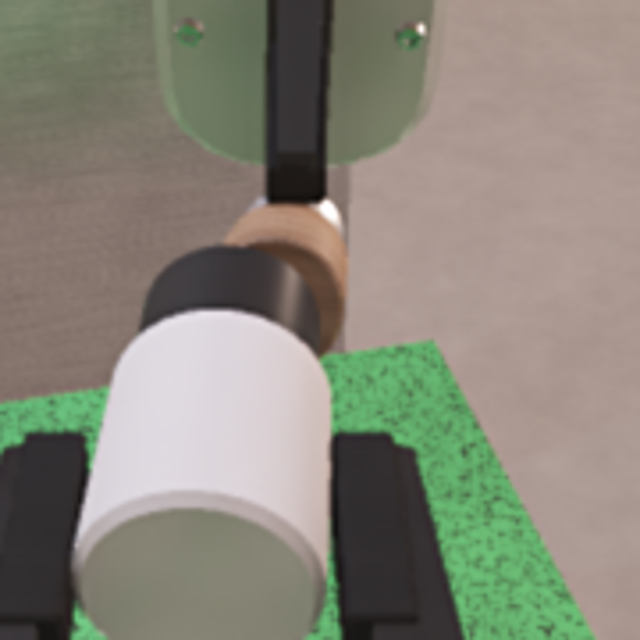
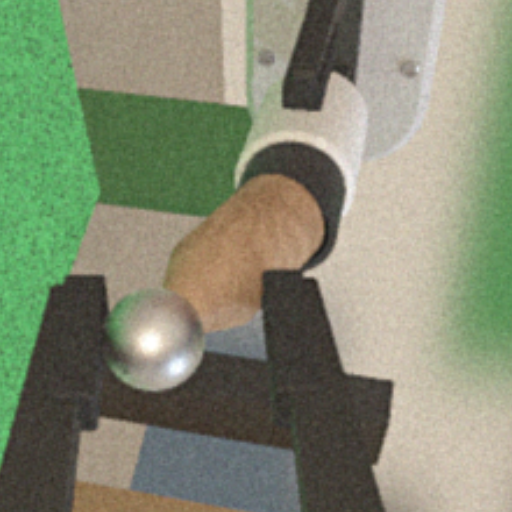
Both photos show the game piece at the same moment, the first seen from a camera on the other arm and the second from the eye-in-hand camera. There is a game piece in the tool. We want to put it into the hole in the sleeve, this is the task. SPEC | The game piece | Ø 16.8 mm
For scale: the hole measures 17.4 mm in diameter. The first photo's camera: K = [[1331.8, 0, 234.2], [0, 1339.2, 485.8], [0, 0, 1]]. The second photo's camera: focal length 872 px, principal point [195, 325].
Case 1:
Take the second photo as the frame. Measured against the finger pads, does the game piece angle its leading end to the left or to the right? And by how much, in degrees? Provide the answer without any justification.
right, 33.5 deg

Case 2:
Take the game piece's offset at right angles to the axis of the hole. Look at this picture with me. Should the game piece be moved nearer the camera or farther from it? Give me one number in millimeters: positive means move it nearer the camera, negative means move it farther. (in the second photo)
-4.5 mm
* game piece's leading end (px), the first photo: [272, 308]
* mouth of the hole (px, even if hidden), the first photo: [231, 322]
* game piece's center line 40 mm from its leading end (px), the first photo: [291, 239]
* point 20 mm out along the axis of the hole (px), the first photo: [242, 232]
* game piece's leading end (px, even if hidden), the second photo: [281, 216]
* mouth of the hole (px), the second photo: [281, 229]
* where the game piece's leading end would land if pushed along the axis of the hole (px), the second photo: [284, 208]
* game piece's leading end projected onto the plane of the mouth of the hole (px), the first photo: [270, 322]
